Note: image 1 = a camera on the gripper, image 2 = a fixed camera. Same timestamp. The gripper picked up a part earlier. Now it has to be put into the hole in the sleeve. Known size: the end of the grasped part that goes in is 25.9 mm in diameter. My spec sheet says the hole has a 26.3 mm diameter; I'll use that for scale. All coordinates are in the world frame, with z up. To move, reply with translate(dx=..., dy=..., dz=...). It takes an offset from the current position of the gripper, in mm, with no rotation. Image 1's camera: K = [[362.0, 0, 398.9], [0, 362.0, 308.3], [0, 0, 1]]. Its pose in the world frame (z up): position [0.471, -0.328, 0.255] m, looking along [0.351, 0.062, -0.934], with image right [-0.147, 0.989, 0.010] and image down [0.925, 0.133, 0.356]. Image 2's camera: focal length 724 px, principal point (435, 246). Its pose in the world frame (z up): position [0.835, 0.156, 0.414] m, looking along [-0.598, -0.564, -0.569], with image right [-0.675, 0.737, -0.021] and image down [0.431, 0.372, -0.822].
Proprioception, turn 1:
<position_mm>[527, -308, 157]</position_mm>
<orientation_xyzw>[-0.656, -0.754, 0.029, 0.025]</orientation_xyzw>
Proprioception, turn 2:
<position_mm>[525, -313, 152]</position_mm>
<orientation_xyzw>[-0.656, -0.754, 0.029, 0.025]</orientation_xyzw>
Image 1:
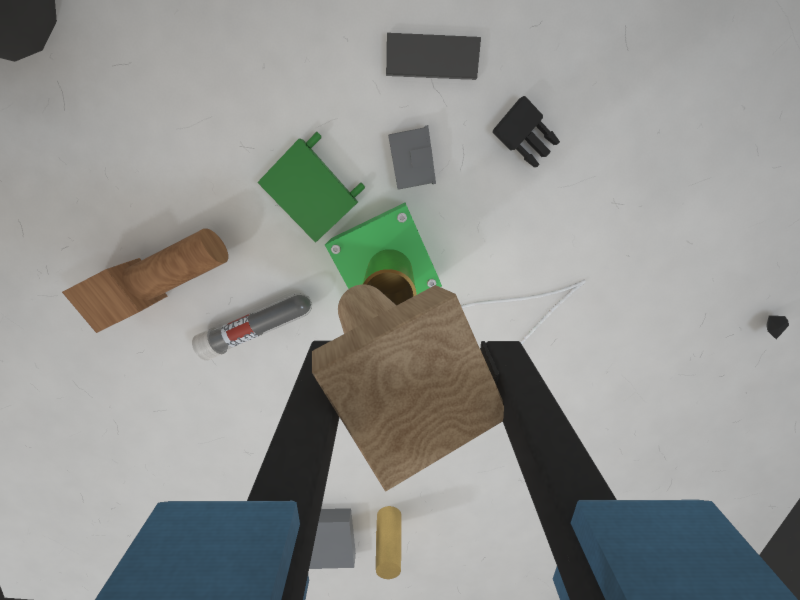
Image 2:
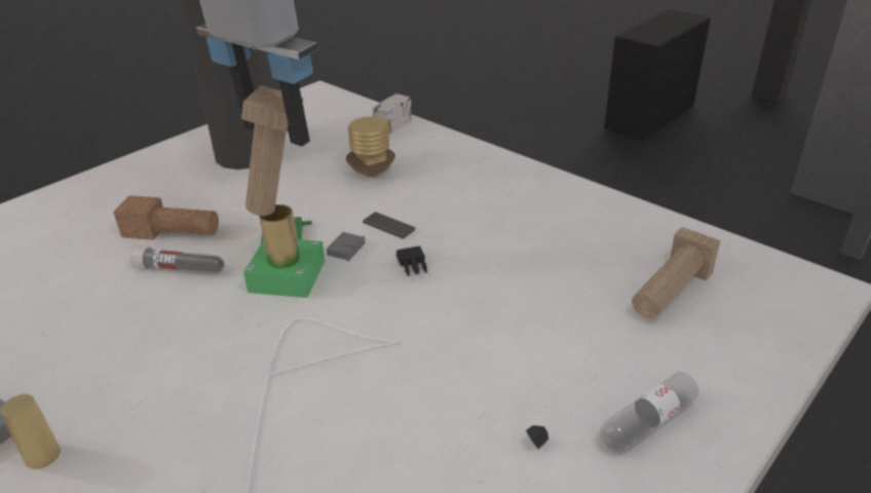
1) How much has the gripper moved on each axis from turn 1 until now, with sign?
[-2, -5, -5]

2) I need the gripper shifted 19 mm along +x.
translate(dx=19, dy=0, dz=0)

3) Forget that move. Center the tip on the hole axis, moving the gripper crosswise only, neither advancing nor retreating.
translate(dx=-7, dy=13, dz=0)
